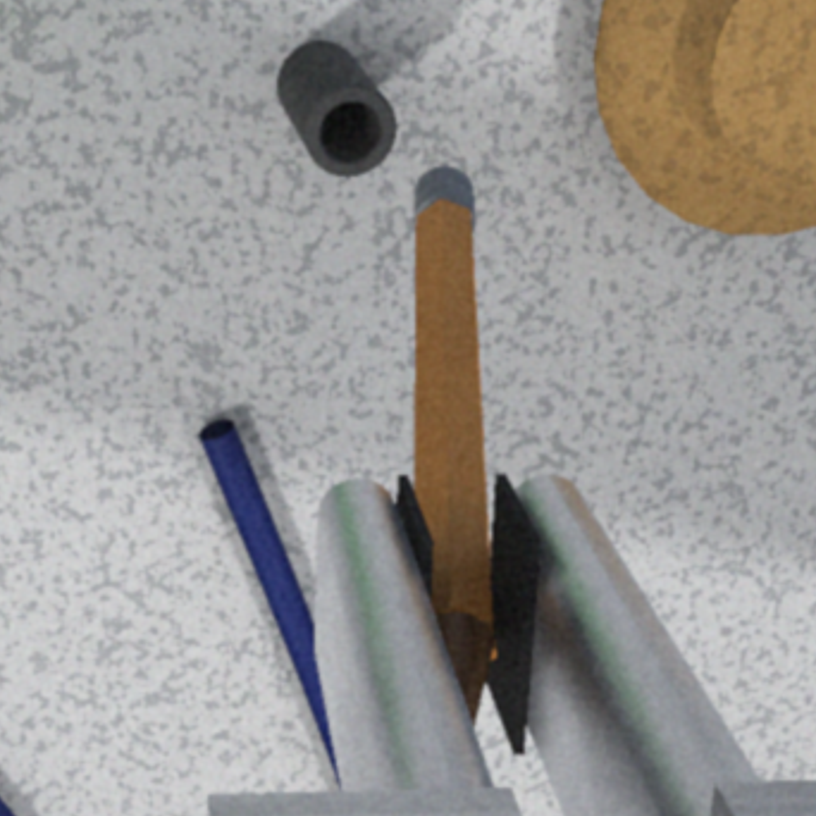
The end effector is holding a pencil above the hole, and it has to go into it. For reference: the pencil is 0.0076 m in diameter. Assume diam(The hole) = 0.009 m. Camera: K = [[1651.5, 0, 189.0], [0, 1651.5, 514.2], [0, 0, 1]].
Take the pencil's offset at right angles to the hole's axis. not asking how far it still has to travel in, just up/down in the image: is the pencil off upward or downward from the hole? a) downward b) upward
b
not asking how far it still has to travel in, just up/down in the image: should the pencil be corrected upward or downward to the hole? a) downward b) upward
a
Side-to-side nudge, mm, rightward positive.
-5.8 mm
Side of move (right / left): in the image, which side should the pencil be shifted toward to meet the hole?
Left
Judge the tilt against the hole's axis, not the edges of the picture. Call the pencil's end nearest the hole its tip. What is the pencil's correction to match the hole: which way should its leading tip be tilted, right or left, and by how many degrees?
Left, 12 degrees
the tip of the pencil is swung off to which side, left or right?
right
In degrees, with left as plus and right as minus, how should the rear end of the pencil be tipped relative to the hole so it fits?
-12°
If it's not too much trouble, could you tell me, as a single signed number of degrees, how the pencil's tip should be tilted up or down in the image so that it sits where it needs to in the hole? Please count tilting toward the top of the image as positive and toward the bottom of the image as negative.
-6°
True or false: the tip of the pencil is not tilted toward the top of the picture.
False
